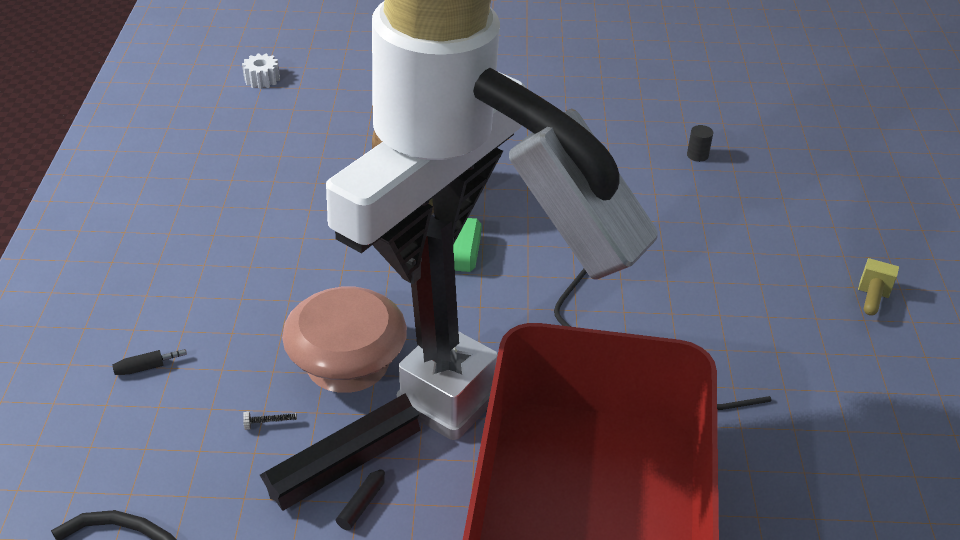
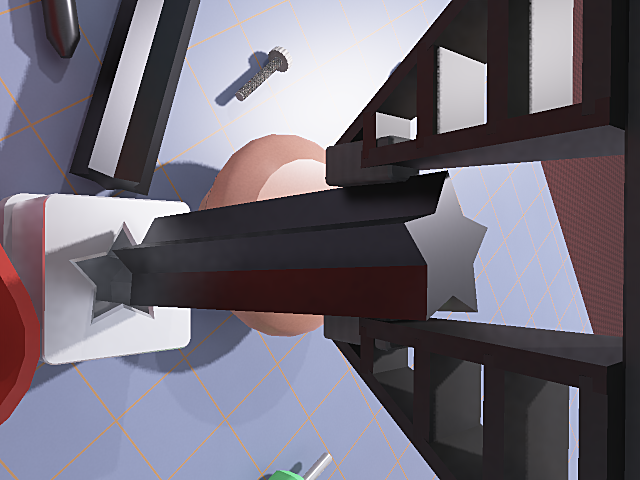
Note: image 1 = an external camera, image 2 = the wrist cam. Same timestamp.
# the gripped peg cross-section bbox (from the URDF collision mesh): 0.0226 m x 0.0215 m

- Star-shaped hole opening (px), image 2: [123, 276]
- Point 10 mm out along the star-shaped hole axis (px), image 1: [448, 346]
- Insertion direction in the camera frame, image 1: [-0.02, 0.73, 0.68]

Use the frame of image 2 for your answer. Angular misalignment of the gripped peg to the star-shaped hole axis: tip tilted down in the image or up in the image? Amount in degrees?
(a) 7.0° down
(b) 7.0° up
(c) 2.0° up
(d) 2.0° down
d
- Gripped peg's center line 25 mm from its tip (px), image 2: [213, 262]
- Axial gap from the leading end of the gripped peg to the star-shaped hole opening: 0.0074 m
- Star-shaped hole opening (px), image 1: [448, 359]

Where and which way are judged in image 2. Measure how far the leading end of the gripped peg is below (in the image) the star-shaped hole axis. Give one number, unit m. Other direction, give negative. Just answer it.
-0.0033

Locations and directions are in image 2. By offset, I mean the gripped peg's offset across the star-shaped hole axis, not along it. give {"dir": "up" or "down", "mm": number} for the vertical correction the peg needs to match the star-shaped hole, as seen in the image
{"dir": "down", "mm": 3.3}

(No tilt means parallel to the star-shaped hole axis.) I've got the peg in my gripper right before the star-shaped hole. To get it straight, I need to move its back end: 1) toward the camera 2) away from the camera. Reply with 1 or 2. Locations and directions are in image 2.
1
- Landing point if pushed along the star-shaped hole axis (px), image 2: [141, 264]
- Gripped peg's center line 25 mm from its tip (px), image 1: [435, 315]
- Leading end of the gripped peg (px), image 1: [437, 348]
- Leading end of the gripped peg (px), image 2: [155, 264]
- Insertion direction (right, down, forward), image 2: [-0.69, 0.02, 0.73]

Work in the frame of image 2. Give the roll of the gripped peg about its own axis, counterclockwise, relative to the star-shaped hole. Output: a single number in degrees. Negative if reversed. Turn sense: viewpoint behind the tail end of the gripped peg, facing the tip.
0.0
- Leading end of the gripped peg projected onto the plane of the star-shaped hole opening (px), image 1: [438, 358]

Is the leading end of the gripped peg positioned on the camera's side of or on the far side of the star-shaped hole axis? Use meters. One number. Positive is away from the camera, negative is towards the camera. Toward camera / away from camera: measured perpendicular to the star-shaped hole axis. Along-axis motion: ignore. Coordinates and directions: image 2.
0.0047

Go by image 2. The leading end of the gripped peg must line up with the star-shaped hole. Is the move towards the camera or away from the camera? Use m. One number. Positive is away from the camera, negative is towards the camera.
-0.0047

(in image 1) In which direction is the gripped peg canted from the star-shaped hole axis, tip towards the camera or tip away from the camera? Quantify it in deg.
0.3° away

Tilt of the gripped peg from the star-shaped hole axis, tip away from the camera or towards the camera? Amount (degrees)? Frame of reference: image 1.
0.3° away

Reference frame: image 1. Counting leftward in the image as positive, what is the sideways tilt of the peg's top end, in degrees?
2.8°

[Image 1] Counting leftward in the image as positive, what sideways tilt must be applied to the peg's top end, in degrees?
-2.8°

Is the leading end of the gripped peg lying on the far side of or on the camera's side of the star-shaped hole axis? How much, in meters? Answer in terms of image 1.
0.0006 m to the far side

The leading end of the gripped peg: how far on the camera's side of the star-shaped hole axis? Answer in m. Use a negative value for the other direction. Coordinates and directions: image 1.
-0.0006
